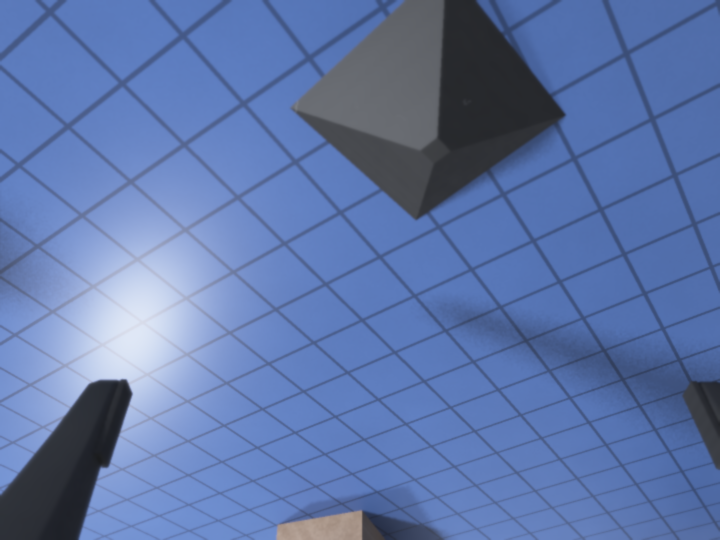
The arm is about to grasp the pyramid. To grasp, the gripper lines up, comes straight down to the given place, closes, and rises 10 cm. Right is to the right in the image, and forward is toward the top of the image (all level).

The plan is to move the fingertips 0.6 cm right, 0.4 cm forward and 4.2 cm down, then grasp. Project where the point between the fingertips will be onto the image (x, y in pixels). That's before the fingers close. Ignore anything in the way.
(426, 231)

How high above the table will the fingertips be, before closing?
0.5 cm

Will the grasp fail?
Yes

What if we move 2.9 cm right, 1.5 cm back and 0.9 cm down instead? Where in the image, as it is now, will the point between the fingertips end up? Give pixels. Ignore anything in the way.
(536, 391)

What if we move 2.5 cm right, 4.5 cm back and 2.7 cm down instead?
(487, 403)

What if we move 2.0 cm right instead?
(513, 387)

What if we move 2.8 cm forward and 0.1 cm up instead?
(418, 288)
